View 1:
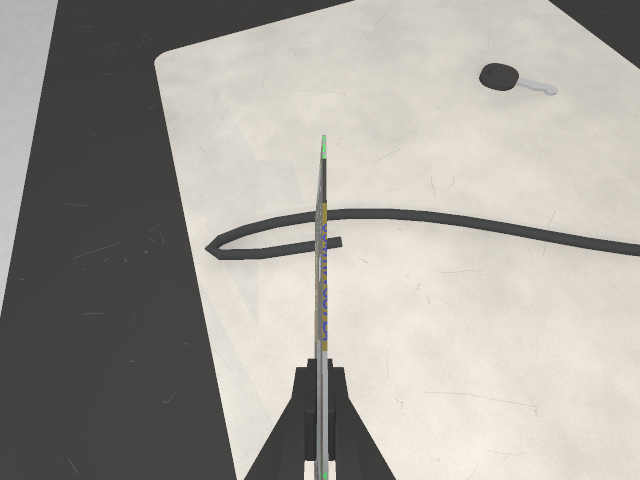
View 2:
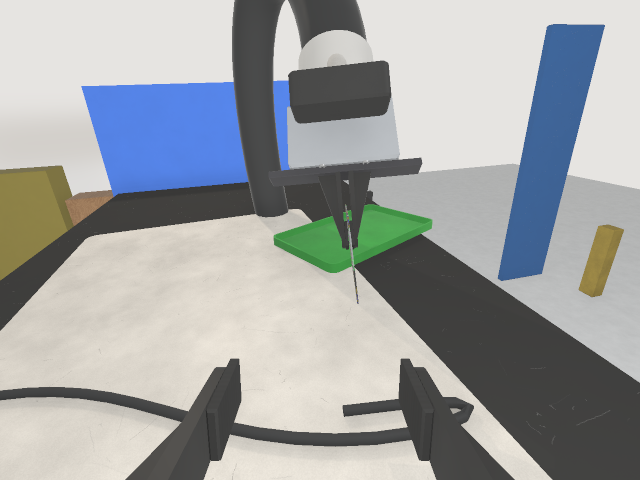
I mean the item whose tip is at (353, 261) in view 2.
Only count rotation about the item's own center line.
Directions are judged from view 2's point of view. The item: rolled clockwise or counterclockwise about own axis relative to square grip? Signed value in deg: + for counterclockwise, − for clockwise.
2.5

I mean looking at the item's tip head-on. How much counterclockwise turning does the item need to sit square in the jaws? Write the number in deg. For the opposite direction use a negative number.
-2.5

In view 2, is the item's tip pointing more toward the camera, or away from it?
Toward
